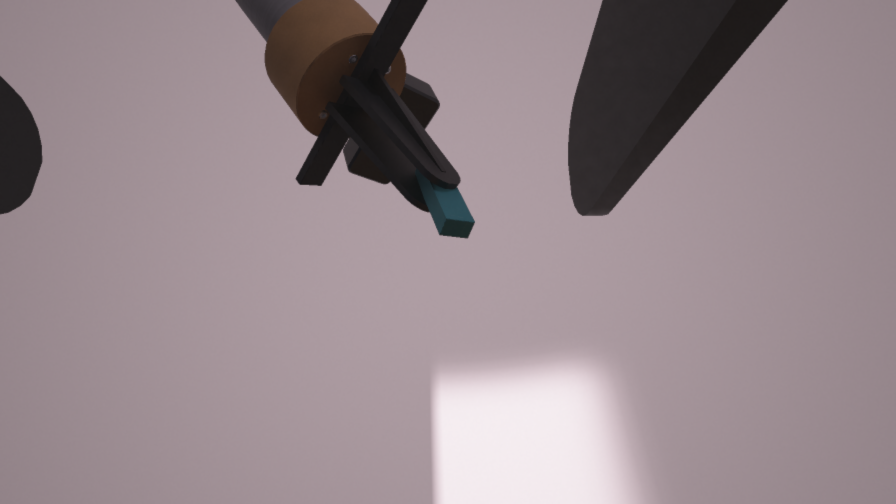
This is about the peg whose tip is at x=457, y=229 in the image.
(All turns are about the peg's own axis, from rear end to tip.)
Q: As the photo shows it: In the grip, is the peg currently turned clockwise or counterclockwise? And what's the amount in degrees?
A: 14° counterclockwise
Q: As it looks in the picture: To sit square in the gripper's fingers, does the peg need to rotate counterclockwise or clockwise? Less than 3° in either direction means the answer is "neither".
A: Clockwise
